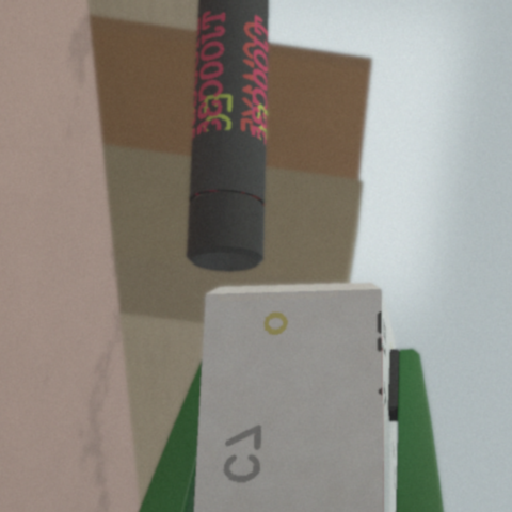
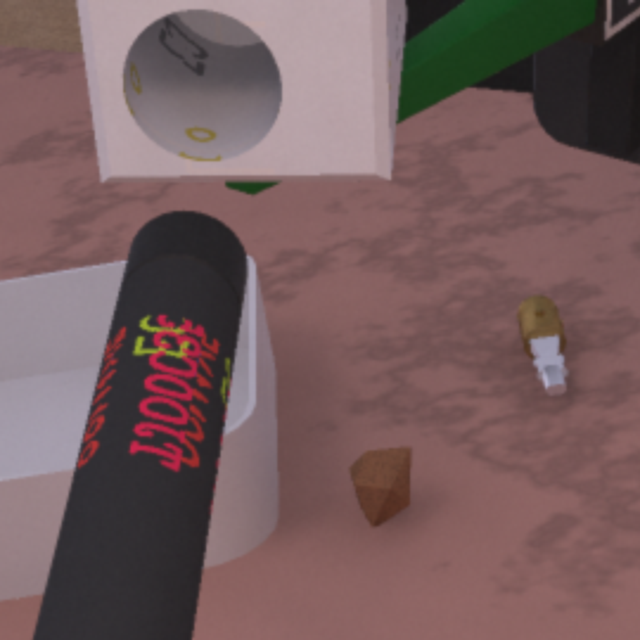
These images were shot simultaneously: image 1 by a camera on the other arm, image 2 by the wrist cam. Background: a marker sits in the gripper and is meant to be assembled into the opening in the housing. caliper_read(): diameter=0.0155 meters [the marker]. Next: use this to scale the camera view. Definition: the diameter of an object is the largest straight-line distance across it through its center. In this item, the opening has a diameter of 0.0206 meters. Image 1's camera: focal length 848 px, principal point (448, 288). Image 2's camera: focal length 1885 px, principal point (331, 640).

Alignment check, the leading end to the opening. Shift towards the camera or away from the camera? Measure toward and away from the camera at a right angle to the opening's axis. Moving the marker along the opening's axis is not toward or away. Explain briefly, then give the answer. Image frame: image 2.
Image 2: leading end at (189, 260), opening at (202, 87)
Image 1: leading end at (225, 262), opening at (309, 316)
Let g be the gap along the axis, d the offset away from image 2's camera, and s the offset to the right in image 2
s ≈ 4.0 mm
In image 2 it looks 21.1 mm out along the axis: 0.43 g + 0.9 d - 0.02 s = 21.1
In image 1 it looks 11.0 mm out along the axis: 0.97 g - 0.12 d + 0.23 s = 11.0
Solving: g = 12.6 mm, d = 17.5 mm
So: Towards
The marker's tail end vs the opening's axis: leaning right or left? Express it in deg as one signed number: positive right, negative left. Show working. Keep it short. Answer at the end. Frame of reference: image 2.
Leading end at (189, 260)
50 mm back along its center line: (142, 492)
If it were straight, that would be at (131, 490)
The difference has a component of 11.5 px right
At about 9.22 px/mm, that's 11.5 / 9.22 = 1.2 mm
Its tail end leans asin(1.2 / 50) = 1° that way, so its leading end points left
So: 1
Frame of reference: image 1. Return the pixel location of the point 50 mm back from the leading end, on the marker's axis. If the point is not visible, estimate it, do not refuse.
(232, 46)
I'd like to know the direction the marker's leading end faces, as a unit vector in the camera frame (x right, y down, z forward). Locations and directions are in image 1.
[0.04, 0.96, -0.27]
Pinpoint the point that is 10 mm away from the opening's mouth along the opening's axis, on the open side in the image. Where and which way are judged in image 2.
(192, 122)
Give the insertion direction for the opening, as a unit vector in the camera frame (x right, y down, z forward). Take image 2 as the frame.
[0.07, -0.65, 0.75]
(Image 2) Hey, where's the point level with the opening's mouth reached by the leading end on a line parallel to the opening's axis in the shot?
(200, 213)
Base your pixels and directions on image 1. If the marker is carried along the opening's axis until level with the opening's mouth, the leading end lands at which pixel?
(222, 321)
